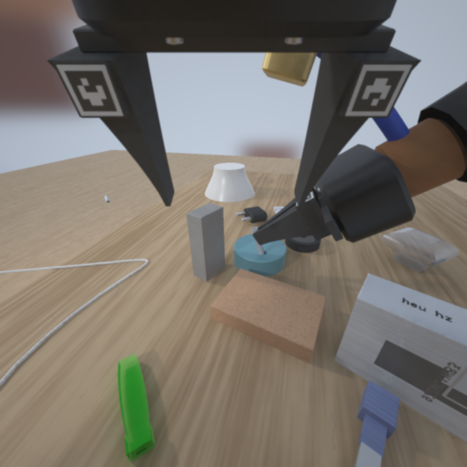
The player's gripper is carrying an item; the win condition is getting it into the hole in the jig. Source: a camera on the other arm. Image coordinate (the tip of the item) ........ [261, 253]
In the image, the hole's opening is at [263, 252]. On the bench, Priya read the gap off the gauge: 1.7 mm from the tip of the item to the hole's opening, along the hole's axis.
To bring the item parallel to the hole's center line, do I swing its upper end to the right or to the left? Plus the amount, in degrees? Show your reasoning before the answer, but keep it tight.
Leading end at [261, 253]
30 mm back along its center line: [254, 229]
If it were straight, that would be at [263, 229]
The difference has a component of 8.3 px to the left
At about 0.97 px/mm, that's 8.3 / 0.97 = 8.6 mm
Its upper end leans asin(8.6 / 30) = 17° that way, so its leading end points to the right
Answer: 17° right
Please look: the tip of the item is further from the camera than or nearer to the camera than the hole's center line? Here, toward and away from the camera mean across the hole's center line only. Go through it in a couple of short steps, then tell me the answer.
Leading end at [261, 253], hole at [263, 252]
Gap along the axis ≈ 1.7 mm
Pushed straight in, it lands at [261, 254]
Its miss has a component of 2.0 px nearer to the camera
Scale that way ≈ 0.51 px/mm
Offset = 2.0 / 0.51 = 3.9 mm
Answer: Nearer
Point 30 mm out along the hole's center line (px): [265, 228]
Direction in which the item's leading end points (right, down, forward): [0.28, 0.86, 0.42]
